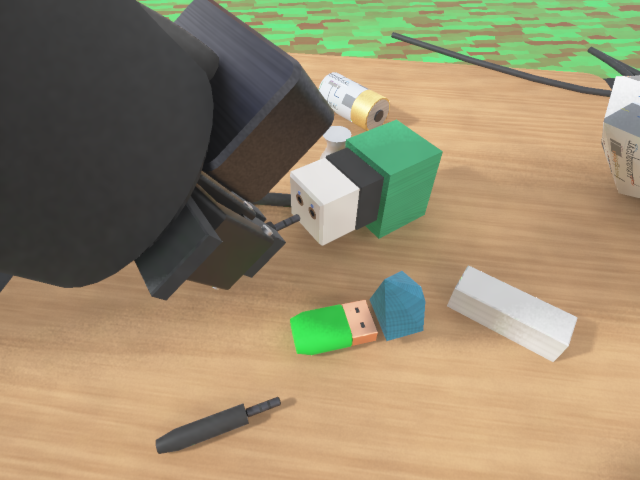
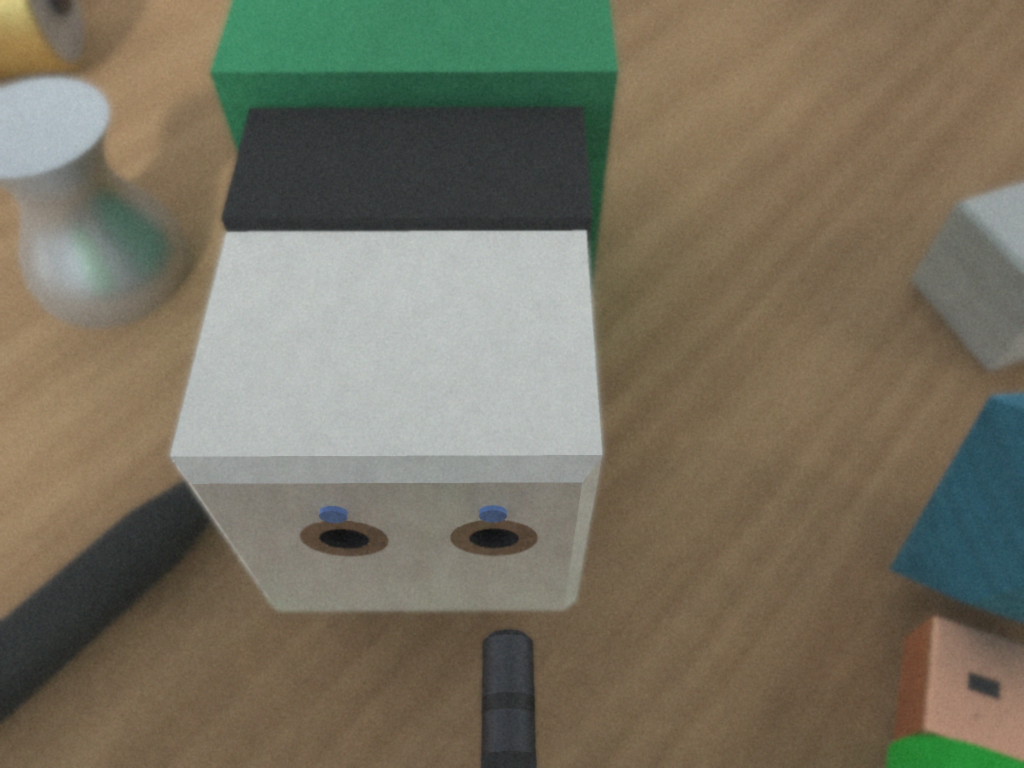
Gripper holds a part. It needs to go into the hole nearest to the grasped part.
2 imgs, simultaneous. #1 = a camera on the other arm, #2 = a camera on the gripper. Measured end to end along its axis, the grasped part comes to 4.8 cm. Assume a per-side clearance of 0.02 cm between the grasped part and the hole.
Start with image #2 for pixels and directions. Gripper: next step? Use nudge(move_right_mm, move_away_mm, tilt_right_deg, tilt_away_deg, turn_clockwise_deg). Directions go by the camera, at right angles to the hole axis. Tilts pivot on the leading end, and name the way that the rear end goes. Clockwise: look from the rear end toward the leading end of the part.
nudge(-1.0, 2.7, 0, -1, 0)

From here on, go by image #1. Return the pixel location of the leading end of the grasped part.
[299, 217]

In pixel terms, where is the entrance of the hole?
[312, 213]

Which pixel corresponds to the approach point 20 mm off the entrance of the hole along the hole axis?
[276, 229]

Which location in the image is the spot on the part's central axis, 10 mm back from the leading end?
[280, 225]

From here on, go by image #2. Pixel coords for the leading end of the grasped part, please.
[507, 634]

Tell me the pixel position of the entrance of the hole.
[494, 538]

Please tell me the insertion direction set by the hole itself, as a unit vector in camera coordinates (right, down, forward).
[0.00, -0.83, 0.56]

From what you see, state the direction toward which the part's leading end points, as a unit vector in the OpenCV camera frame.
[-0.01, -0.84, 0.55]

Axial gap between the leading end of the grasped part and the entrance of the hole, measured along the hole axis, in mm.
8.2 mm

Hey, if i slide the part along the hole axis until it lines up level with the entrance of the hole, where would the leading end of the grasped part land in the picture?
[507, 523]

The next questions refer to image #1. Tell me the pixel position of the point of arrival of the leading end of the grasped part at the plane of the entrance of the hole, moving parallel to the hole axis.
[313, 210]

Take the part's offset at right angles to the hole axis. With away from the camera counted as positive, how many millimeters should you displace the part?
2.7 mm

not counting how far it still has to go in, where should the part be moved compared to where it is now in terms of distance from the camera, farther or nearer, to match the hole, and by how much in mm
farther, 2.7 mm
